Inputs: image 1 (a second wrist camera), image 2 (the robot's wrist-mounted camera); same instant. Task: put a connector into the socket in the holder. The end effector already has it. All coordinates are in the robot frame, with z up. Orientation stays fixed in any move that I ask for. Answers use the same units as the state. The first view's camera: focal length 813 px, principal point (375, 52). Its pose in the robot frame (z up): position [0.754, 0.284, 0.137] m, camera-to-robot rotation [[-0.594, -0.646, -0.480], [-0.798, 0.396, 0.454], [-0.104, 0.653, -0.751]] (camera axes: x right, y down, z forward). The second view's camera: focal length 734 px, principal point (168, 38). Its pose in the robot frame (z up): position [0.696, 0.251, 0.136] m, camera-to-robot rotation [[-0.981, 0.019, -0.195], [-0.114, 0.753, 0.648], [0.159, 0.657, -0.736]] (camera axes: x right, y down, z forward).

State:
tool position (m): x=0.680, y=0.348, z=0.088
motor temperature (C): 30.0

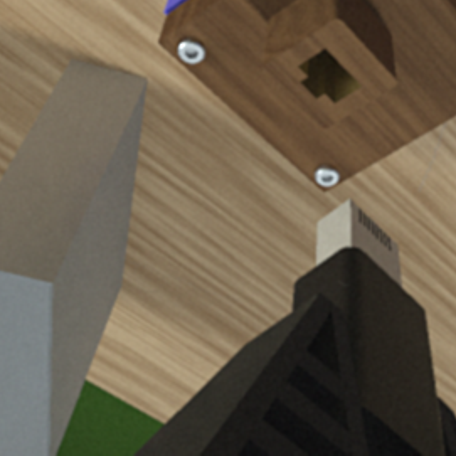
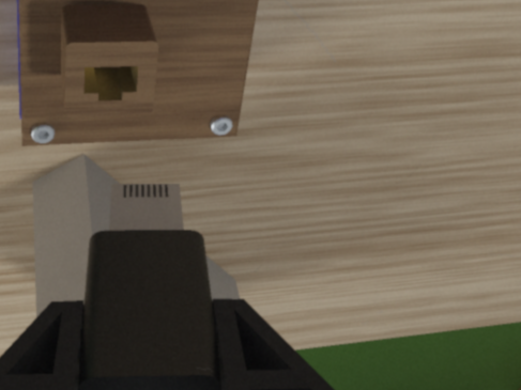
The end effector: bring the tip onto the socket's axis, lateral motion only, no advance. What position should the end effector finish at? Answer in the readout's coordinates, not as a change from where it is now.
x=0.681, y=0.353, z=0.089

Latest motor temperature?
30.0 C
